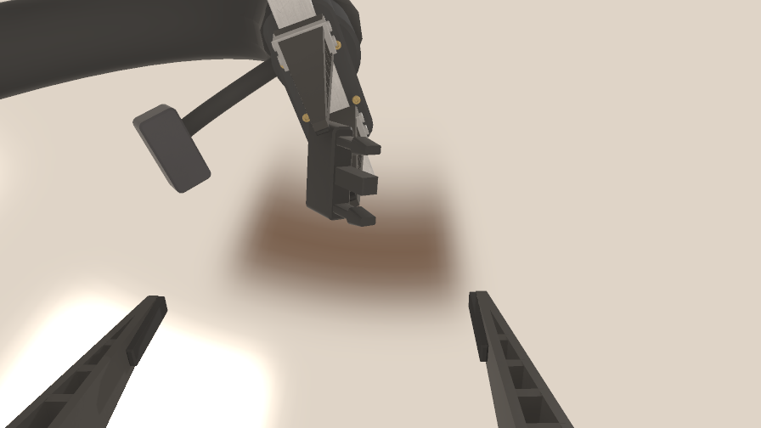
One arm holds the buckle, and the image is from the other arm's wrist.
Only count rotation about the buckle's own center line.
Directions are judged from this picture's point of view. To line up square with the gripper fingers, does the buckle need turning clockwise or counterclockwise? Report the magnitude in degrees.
Counterclockwise, 27°
